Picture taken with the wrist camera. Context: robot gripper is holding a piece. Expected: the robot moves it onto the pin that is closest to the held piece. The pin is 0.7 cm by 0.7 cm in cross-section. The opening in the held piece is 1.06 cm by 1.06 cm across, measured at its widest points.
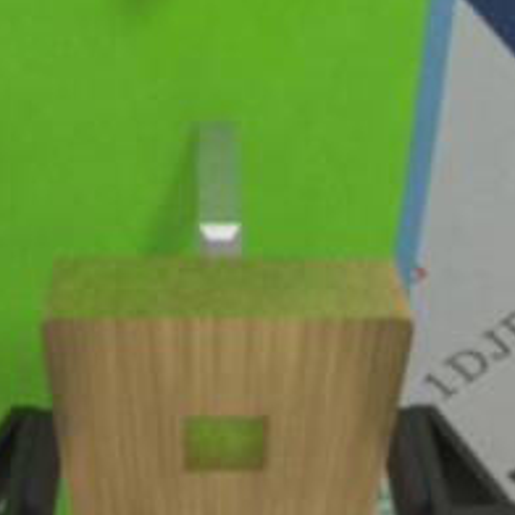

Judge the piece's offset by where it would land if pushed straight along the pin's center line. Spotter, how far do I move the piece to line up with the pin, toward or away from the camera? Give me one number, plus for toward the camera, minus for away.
-1 mm

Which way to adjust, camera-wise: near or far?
Far.

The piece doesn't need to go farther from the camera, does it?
Yes, it does.
